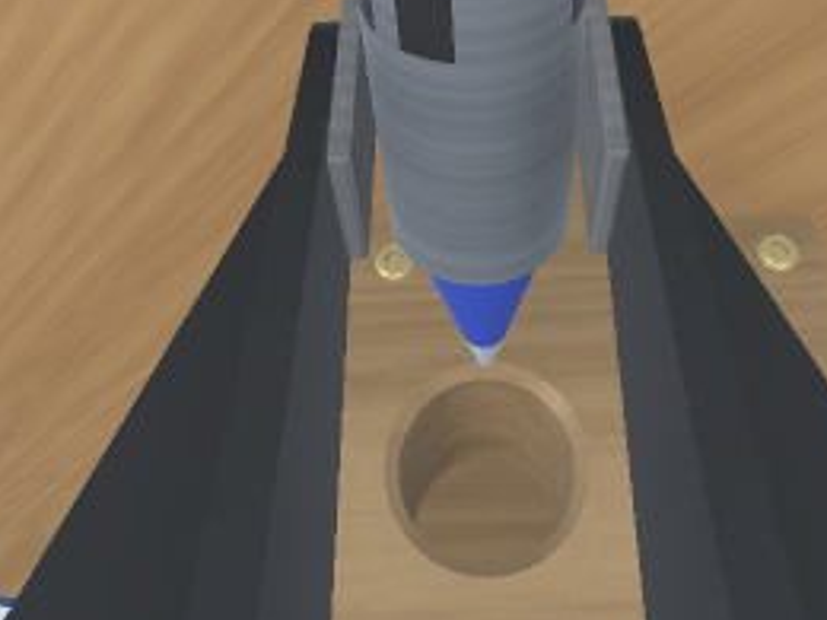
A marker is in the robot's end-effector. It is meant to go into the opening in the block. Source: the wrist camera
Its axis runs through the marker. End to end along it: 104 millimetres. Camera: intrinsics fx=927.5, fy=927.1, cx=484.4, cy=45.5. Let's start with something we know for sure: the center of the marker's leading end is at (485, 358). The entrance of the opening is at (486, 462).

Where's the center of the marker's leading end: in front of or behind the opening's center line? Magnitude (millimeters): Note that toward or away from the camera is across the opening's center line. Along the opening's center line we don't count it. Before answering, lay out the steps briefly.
Leading end at (485, 358), opening at (486, 462)
Gap along the axis ≈ 2.7 mm
Pushed straight in, it lands at (485, 368)
Its miss has a component of 93.3 px away from the viewer
Scale that way ≈ 9.48 px/mm
Offset = 93.3 / 9.48 = 9.8 mm
=> Behind, 9.8 mm

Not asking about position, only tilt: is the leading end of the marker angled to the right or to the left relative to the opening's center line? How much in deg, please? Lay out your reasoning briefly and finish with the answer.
Leading end at (485, 358)
30 mm back along its center line: (479, 188)
If it were straight, that would be at (486, 214)
The difference has a component of 7.3 px to the left
At about 11.79 px/mm, that's 7.3 / 11.79 = 0.6 mm
Its rear end leans asin(0.6 / 30) = 1° that way, so its leading end points to the right
=> Right, 1°

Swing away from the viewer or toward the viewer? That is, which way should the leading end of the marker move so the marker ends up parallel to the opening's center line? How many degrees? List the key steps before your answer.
Leading end at (485, 358)
30 mm back along its center line: (479, 188)
If it were straight, that would be at (486, 214)
The difference has a component of 26.8 px away from the viewer
At about 10.16 px/mm, that's 26.8 / 10.16 = 2.6 mm
Its rear end leans asin(2.6 / 30) = 5° that way, so its leading end points toward the viewer
=> Away, 5°
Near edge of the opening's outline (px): (486, 561)
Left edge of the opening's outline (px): (397, 461)
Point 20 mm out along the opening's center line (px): (487, 388)
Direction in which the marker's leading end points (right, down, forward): [0.02, 0.72, 0.69]
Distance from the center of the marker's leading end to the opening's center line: 9.8 mm
